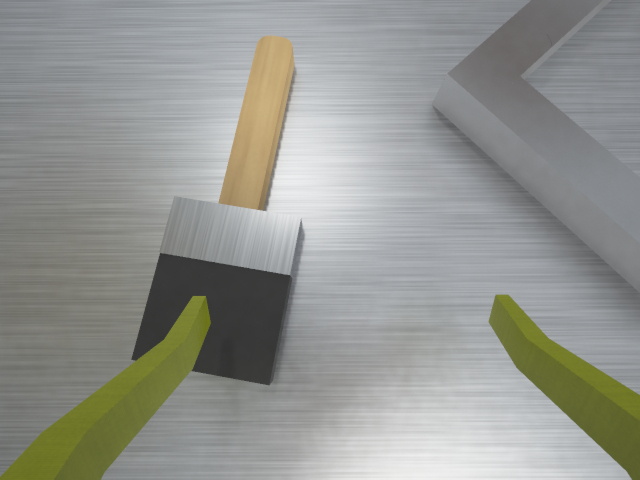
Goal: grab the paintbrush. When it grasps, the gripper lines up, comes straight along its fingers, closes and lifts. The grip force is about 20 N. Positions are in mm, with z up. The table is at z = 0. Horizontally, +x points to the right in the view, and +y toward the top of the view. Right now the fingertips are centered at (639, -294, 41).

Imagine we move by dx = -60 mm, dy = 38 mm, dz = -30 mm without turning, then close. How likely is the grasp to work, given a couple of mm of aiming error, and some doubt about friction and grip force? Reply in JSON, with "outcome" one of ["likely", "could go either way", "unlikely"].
{"outcome": "likely"}
